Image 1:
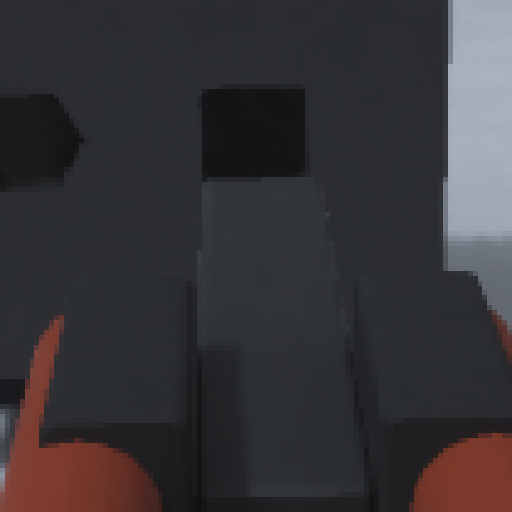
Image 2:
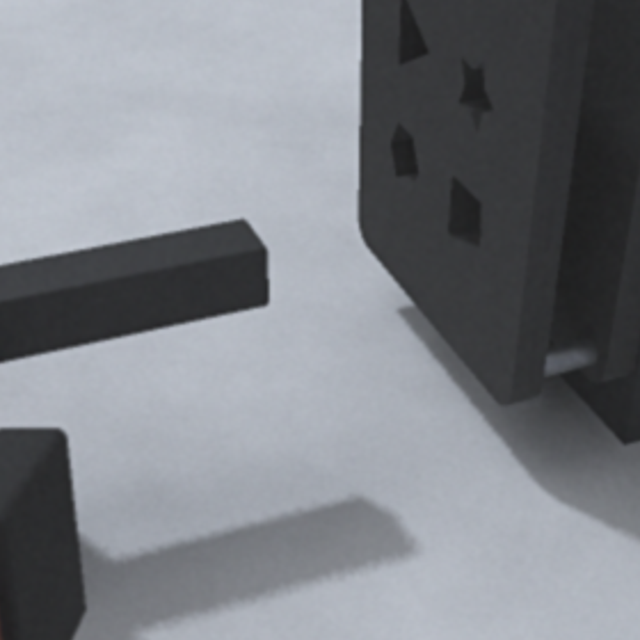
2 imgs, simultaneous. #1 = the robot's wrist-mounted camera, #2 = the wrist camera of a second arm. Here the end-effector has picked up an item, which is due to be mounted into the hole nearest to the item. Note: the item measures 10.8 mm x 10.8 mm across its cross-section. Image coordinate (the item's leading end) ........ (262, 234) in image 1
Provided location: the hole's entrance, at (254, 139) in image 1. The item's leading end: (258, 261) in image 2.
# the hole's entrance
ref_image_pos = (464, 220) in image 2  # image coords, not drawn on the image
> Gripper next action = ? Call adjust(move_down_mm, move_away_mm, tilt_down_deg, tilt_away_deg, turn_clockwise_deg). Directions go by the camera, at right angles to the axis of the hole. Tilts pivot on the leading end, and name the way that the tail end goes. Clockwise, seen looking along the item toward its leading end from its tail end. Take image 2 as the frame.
adjust(0.0, -0.1, 0, 0, 0)

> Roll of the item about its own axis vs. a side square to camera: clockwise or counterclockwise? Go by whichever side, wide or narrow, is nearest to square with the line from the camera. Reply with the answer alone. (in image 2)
clockwise
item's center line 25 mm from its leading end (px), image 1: (268, 322)
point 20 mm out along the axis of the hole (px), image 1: (258, 187)
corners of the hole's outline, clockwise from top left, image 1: (199, 87), (307, 85), (308, 190), (202, 192)
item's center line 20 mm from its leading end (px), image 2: (136, 286)
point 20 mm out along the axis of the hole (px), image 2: (355, 242)
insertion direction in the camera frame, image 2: [0.91, -0.25, 0.32]
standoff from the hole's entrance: 37 mm
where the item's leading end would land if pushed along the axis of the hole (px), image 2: (464, 220)
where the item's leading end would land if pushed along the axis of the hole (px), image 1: (253, 139)
